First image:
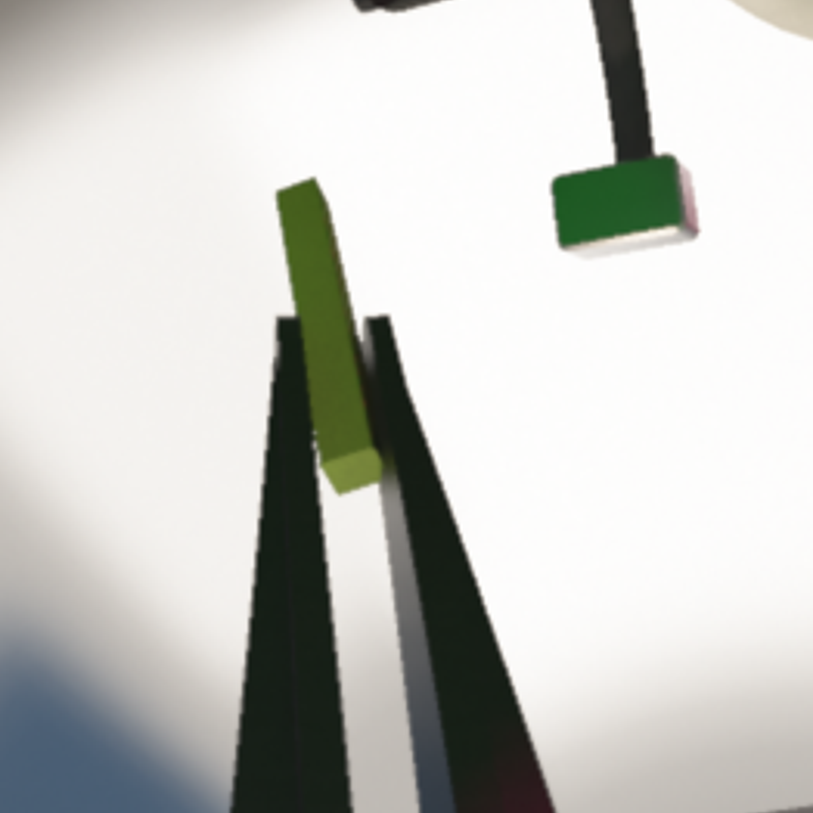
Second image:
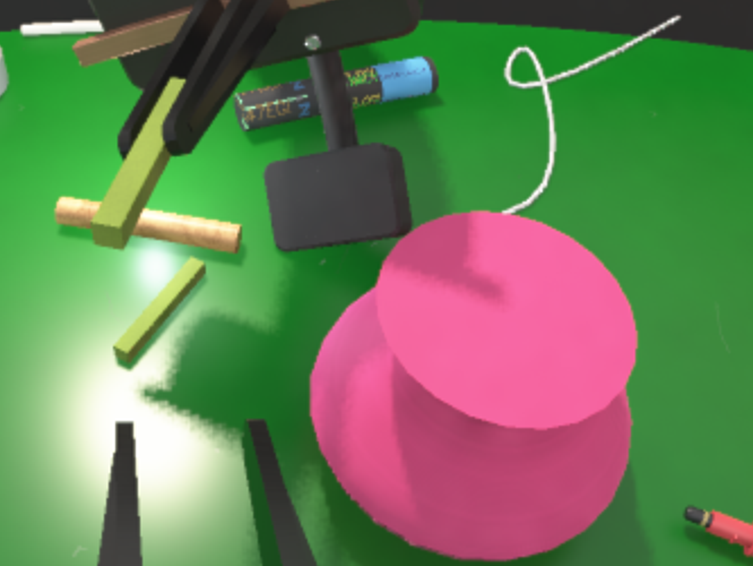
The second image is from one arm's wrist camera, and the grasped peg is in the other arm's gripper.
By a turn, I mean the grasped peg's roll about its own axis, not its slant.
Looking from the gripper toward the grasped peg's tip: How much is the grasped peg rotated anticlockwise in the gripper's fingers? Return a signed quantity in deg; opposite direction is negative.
23
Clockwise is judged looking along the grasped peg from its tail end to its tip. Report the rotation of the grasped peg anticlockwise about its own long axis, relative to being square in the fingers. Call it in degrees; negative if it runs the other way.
23
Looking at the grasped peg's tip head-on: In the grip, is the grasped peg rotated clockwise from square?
Yes
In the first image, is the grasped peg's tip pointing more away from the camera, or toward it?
Away
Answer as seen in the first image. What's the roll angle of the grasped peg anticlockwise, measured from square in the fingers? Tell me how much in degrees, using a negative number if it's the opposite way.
23
